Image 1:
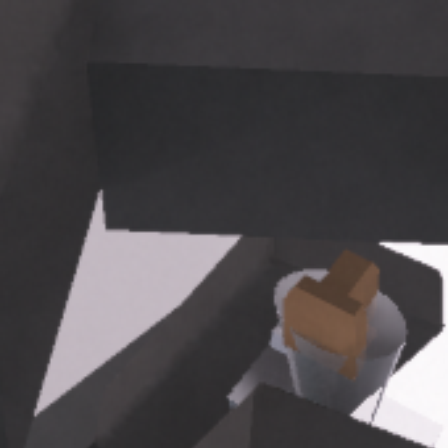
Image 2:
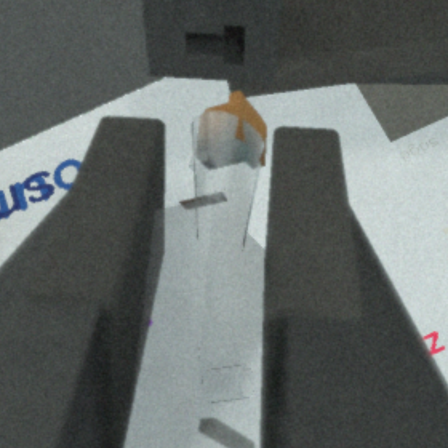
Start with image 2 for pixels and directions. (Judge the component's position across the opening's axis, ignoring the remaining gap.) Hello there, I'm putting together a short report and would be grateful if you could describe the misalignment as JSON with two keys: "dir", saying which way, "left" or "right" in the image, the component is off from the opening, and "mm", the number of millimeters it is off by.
{"dir": "right", "mm": 3.0}

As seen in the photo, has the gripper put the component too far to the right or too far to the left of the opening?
It has put it too far to the right.

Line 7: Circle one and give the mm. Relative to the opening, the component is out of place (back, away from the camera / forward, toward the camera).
Forward, toward the camera, 1.0 mm

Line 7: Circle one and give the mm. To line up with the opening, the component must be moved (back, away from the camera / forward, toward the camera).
Back, away from the camera, 1.0 mm

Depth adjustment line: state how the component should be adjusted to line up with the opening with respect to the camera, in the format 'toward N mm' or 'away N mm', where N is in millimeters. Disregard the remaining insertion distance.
away 1.0 mm

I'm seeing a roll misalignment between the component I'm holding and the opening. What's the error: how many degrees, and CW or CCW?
29° CCW

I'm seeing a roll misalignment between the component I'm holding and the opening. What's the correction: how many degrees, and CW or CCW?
29° CW
